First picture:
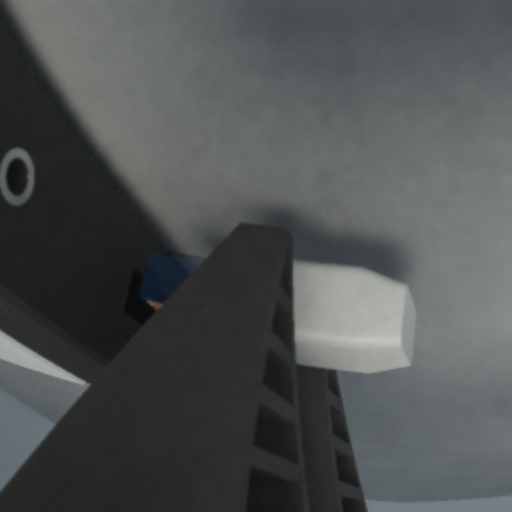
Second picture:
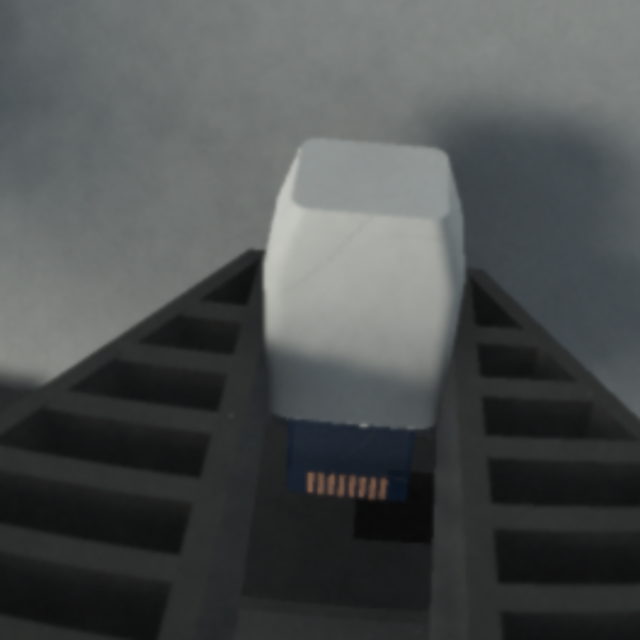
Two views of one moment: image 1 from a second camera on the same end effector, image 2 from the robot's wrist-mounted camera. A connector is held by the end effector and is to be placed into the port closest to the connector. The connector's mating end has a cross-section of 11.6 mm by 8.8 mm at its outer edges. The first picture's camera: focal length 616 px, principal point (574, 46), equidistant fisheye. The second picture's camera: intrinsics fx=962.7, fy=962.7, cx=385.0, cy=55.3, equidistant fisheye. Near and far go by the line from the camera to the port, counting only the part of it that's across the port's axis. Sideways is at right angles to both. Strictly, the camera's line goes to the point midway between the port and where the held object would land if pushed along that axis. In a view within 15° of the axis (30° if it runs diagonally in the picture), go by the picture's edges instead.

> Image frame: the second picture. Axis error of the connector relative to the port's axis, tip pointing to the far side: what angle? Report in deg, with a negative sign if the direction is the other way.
3
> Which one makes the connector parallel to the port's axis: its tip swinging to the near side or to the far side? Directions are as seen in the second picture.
Near side
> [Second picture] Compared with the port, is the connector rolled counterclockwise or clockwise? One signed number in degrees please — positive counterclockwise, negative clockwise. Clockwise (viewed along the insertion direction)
-1
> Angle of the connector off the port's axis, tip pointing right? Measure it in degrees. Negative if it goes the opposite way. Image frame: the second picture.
0
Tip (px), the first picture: (161, 289)
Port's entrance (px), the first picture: (146, 304)
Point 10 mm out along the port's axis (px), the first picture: (199, 312)
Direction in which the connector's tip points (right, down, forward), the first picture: [-0.99, -0.05, -0.10]
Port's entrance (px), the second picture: (413, 514)
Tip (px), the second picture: (348, 471)
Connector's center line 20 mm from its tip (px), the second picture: (358, 340)
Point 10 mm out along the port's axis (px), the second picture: (423, 457)
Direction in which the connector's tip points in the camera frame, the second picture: [-0.07, 0.86, 0.51]
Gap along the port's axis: 7 mm
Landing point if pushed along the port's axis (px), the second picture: (344, 507)
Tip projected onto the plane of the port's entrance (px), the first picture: (126, 284)
